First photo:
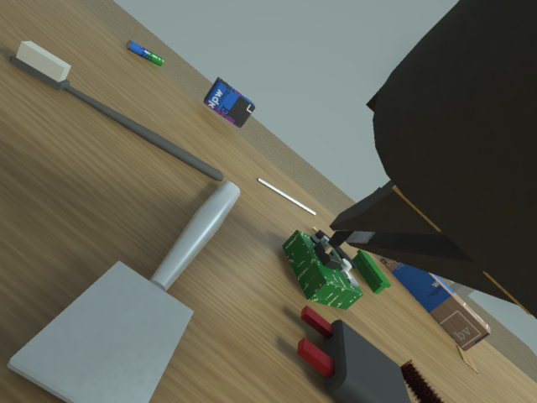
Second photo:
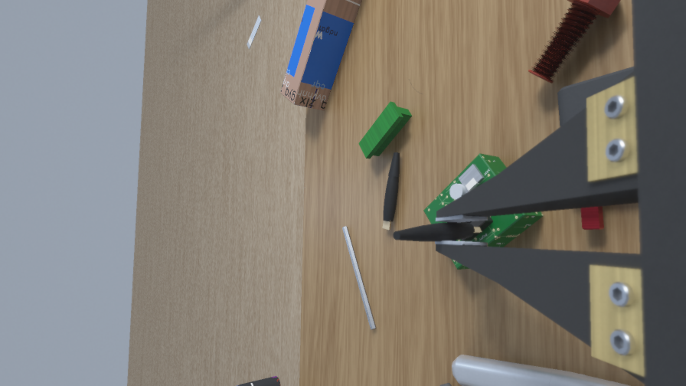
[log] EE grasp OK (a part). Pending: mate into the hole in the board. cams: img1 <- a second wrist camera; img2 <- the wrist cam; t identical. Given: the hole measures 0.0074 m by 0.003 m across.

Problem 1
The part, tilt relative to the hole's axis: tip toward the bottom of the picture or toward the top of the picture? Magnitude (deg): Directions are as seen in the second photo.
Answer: 3° up

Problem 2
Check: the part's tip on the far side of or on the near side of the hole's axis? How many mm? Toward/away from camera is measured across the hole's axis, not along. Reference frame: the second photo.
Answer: 5.0 mm to the near side

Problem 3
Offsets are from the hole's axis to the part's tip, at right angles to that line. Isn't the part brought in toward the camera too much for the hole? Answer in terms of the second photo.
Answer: Yes

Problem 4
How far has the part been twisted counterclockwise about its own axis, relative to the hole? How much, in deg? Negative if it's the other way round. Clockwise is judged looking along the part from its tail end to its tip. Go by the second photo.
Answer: -36

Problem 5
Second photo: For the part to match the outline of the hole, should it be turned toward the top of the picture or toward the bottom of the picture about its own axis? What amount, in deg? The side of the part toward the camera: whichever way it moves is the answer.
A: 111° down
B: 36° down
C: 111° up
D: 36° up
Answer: D

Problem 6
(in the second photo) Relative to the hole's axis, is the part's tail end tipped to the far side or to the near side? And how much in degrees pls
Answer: 1° to the far side
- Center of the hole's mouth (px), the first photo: (330, 252)
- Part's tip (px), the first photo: (326, 251)
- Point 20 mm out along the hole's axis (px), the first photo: (353, 229)
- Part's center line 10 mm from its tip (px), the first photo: (337, 239)
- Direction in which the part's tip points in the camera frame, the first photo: [-0.57, 0.76, 0.31]
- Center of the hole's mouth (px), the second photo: (466, 221)
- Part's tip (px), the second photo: (476, 229)
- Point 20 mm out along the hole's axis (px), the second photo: (437, 221)
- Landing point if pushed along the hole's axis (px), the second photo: (476, 229)
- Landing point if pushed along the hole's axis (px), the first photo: (326, 252)
